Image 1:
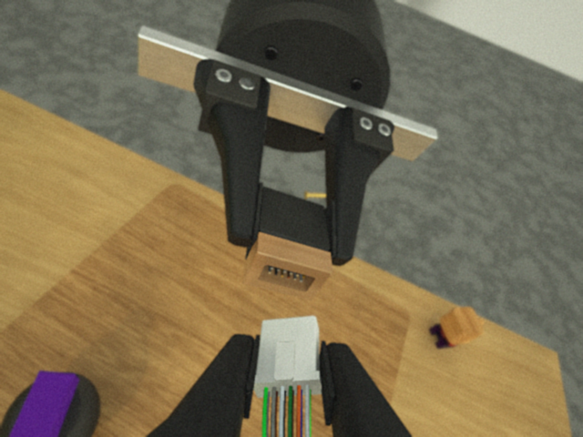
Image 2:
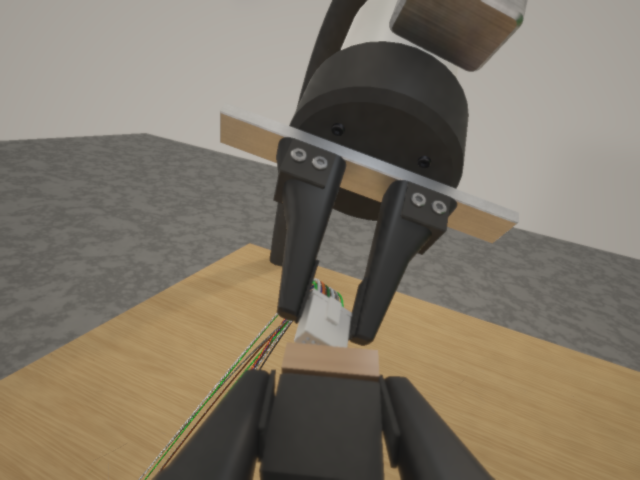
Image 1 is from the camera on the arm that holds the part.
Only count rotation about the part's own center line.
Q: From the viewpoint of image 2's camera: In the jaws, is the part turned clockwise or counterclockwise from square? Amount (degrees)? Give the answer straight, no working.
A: Clockwise, 17 degrees
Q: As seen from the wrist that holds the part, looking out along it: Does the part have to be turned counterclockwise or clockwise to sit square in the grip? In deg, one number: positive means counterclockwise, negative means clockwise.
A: -17
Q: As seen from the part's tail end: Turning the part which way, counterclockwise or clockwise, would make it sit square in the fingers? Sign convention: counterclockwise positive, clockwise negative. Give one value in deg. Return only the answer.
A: -17
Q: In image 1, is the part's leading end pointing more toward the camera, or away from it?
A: Away
